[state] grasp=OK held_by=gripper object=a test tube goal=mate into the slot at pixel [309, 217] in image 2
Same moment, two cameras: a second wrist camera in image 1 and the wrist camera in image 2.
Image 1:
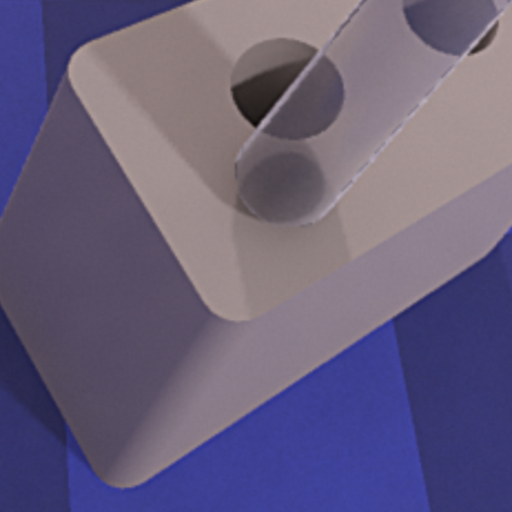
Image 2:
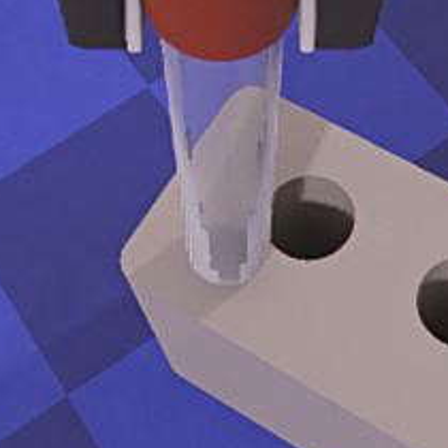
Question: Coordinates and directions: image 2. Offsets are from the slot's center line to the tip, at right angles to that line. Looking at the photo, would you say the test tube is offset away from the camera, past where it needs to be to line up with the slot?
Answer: No

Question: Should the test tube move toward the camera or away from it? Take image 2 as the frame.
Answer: away

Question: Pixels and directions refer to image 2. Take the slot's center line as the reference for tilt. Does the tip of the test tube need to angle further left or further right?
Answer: Further right

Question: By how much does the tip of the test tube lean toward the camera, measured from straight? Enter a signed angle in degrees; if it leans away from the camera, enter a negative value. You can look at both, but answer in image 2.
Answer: -7.0°

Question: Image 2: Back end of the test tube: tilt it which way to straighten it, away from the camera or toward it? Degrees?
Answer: Away from the camera, 7.0°

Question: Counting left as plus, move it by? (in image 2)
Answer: -12 mm

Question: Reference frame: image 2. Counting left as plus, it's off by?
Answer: 12 mm
